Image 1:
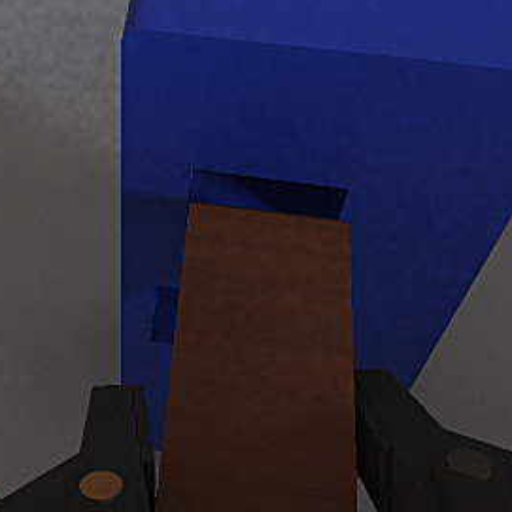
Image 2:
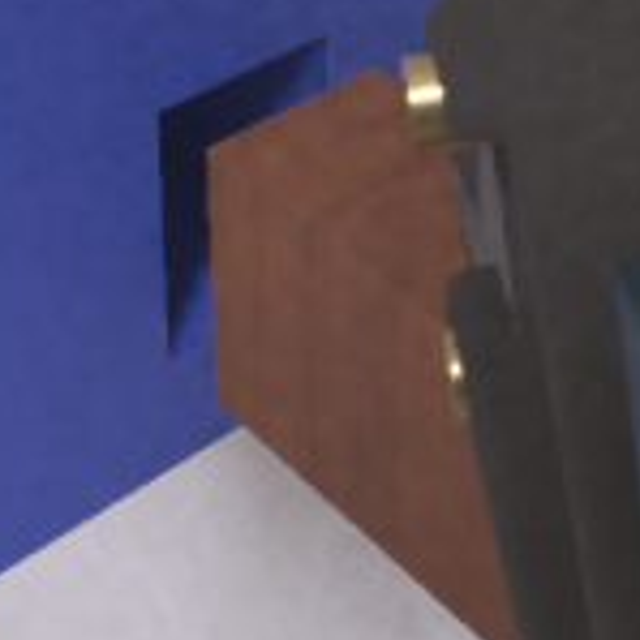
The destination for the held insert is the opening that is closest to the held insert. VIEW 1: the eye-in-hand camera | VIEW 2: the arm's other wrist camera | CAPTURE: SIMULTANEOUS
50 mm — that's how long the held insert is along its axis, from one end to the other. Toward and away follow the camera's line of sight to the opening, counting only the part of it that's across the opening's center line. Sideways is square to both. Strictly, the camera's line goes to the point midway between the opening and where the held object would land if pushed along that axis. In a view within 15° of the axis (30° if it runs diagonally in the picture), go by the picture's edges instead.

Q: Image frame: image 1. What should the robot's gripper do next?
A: It's lined up and straight, so guide it straight in.

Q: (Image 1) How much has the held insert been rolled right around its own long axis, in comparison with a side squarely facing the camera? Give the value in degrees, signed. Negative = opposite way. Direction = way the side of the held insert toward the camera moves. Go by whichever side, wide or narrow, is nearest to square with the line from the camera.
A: 5
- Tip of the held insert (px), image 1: [262, 235]
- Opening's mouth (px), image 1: [262, 209]
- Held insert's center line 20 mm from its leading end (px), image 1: [256, 363]
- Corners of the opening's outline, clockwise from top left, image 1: [191, 168], [348, 188], [329, 247], [185, 227]
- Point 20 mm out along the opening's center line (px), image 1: [256, 331]
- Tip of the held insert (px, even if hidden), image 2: [284, 225]
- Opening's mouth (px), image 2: [247, 197]
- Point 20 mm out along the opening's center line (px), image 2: [427, 333]
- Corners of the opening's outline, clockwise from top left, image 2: [157, 112], [325, 33], [326, 272], [168, 362]
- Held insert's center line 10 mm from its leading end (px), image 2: [374, 292]
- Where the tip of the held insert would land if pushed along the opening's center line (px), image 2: [246, 196]
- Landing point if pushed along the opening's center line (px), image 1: [263, 209]
